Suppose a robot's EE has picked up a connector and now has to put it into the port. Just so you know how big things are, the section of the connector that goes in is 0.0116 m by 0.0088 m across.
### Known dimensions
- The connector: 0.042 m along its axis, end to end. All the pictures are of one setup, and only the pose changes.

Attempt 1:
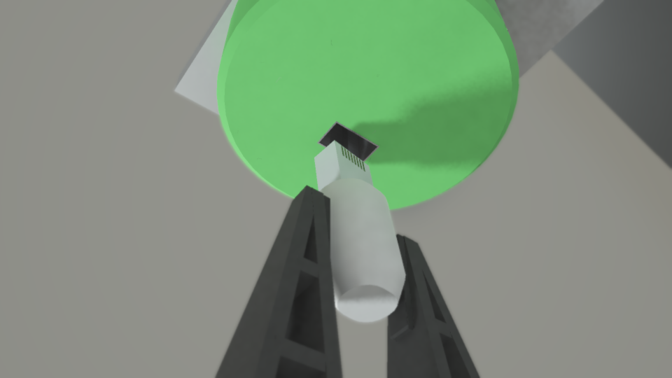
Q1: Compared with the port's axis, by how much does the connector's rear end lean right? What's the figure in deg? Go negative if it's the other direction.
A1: 6
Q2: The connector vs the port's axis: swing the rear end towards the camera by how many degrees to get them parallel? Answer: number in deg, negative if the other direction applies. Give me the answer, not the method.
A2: 0
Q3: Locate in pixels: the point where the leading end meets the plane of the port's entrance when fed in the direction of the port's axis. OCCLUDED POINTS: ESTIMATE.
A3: [341, 144]
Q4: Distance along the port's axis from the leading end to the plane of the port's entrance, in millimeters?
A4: 6.1 mm

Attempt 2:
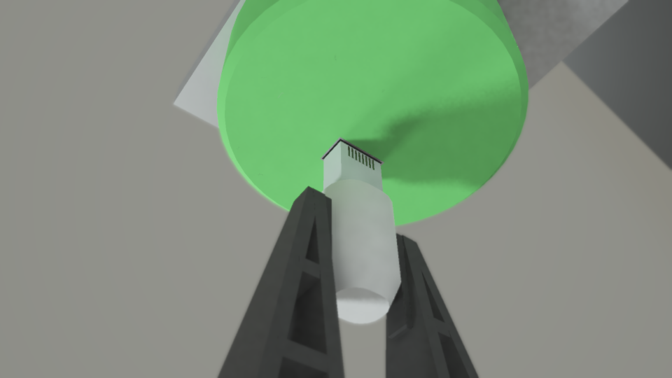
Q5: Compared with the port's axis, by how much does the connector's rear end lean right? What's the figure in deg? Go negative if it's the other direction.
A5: 0
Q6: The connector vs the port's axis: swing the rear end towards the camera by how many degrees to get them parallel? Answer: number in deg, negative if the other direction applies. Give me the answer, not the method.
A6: 0
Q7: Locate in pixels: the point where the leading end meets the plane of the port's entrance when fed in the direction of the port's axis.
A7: [352, 160]
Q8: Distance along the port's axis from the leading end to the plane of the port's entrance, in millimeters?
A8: 0.1 mm

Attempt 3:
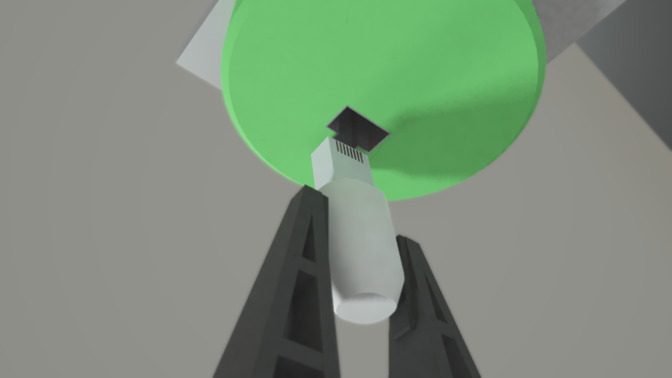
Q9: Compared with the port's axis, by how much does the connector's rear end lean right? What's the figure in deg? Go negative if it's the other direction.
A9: 8
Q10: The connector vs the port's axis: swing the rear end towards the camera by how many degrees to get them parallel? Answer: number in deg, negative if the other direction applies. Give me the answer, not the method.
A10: 2
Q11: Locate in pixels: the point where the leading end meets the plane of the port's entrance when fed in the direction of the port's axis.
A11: [339, 149]
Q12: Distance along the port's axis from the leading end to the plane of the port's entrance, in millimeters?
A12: 1.8 mm

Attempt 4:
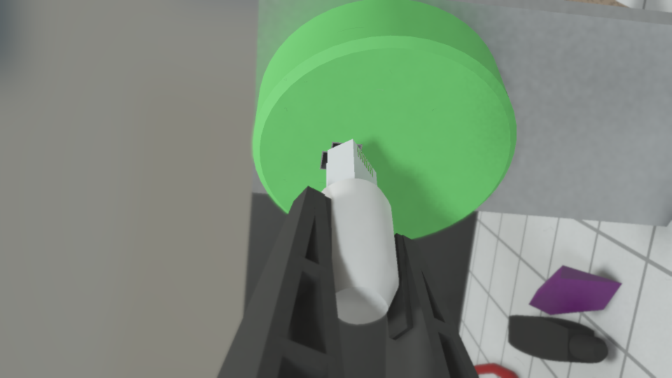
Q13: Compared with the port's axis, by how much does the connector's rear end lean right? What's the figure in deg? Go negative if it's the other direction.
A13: 0
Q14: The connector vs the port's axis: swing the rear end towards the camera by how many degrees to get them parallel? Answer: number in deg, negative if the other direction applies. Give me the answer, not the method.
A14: 0
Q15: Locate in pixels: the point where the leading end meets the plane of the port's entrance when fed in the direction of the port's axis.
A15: [350, 125]
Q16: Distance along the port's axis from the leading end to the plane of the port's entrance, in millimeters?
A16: 13.9 mm

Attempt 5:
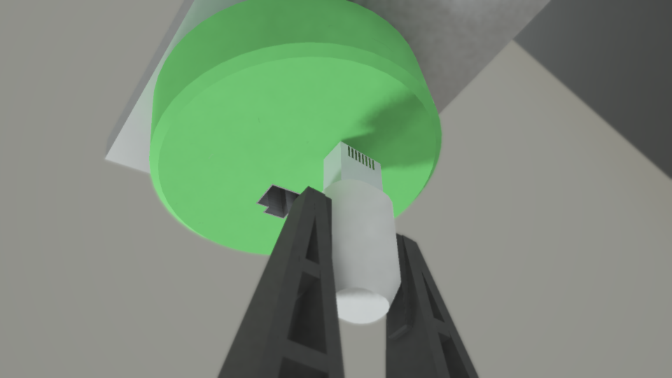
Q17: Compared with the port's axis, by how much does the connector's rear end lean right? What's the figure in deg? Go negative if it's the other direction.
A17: -8
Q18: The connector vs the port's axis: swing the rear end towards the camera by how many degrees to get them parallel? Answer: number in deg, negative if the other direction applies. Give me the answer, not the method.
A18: -6
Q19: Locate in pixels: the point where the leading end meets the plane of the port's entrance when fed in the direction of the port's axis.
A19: [351, 157]
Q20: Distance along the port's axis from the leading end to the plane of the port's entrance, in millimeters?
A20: 1.2 mm

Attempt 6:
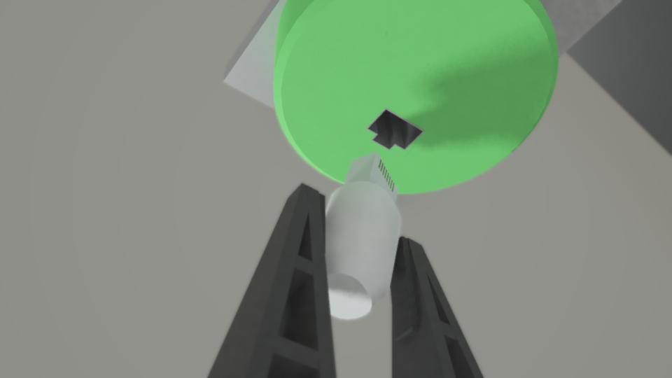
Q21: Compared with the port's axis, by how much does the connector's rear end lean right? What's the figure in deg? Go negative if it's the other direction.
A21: -12
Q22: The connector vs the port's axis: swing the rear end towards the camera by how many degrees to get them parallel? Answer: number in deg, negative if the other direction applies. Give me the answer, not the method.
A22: -12
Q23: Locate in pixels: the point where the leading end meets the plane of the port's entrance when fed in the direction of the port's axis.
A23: [370, 133]
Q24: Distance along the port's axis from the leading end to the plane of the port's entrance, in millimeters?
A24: 15.6 mm

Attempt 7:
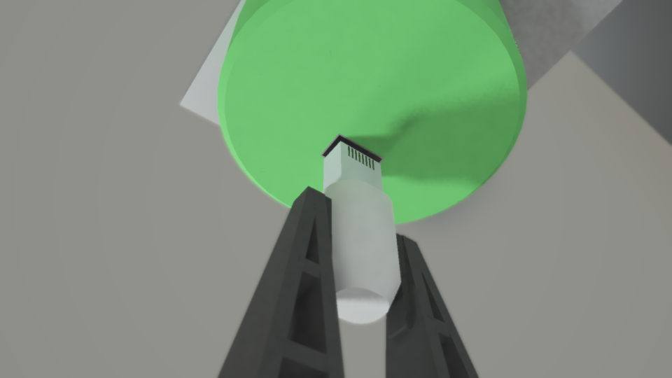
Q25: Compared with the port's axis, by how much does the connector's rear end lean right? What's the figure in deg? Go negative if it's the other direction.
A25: 2
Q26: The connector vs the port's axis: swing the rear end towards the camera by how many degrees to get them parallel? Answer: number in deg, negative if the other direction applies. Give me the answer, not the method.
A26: 1
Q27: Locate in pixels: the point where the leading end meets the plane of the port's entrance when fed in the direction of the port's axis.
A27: [352, 157]
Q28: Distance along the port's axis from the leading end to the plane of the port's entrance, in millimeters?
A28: 1.3 mm

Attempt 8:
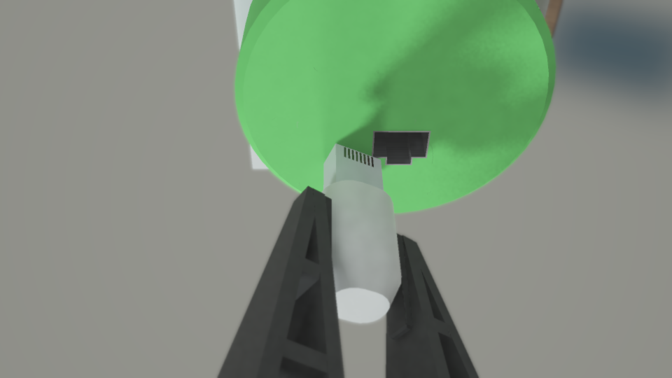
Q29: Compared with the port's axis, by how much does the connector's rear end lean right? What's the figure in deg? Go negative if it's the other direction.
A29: 0
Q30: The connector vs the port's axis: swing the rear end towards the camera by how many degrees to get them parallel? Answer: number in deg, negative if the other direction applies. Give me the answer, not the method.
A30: 0
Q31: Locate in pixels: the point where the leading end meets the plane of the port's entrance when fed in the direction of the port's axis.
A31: [352, 160]
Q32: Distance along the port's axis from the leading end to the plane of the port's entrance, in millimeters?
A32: 0.1 mm
